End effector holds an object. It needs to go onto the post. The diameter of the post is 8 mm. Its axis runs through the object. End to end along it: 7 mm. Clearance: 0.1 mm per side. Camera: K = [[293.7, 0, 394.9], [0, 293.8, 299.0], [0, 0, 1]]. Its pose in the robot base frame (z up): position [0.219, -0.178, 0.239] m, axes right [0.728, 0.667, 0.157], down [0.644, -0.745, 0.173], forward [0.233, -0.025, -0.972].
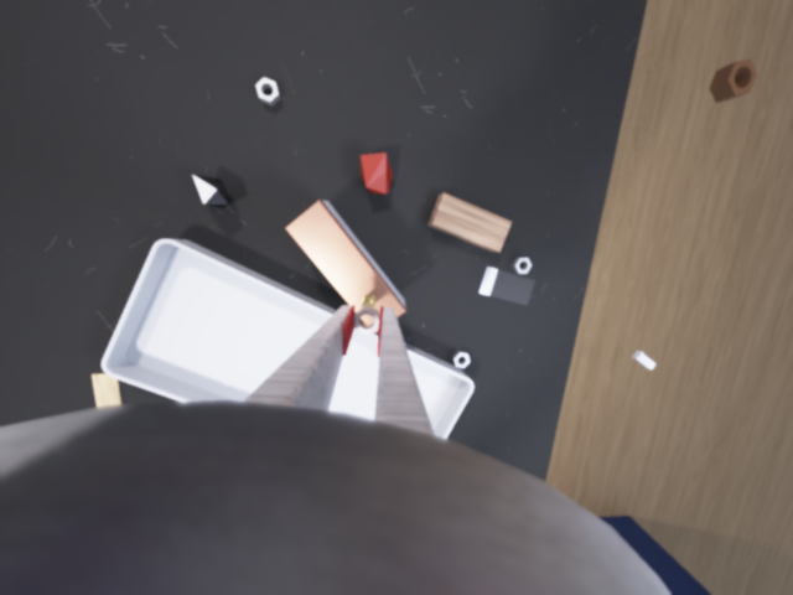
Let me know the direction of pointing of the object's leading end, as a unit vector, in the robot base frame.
[0.03, 0.17, -0.98]

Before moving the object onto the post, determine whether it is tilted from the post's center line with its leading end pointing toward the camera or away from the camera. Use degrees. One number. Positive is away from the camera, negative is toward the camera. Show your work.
Leading end at (367, 318)
10 mm back along its center line: (366, 324)
If it were straight, that would be at (366, 324)
The difference has a component of 0.0 px away from the camera
At about 1.83 px/mm, that's 0.0 / 1.83 = 0.0 mm
Its tail end leans asin(0.0 / 10) = 0° that way
Answer: 0

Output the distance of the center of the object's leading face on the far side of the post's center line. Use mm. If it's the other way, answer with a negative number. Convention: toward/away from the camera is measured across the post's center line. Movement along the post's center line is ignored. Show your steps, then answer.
Leading end at (367, 318), post at (367, 307)
Gap along the axis ≈ 14.7 mm
Pushed straight on, it lands at (369, 309)
Its miss has a component of 1.3 px away from the camera
Scale that way ≈ 1.61 px/mm
Offset = 1.3 / 1.61 = 0.8 mm
Answer: +0.8

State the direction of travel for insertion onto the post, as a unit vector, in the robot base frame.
[0.03, 0.17, -0.98]

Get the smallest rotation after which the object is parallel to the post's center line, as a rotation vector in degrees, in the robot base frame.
[0, 0, 0]
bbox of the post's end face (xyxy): [361, 301, 374, 314]
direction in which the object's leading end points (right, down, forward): [-0.02, -0.28, 0.96]
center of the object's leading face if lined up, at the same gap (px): (365, 316)
